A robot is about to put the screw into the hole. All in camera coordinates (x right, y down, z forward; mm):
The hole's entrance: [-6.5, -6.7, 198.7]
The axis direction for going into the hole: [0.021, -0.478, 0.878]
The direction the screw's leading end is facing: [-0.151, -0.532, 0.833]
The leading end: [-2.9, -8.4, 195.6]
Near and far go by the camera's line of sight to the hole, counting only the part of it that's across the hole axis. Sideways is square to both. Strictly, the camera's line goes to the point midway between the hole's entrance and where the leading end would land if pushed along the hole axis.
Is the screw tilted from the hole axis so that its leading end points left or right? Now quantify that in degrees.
left, 10.2°
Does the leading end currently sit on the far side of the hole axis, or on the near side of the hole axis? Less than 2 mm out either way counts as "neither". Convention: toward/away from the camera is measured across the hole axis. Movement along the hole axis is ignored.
near side
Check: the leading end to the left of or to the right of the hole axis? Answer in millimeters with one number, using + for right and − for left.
3.4
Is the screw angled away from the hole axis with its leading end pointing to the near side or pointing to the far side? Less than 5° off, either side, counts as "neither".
neither
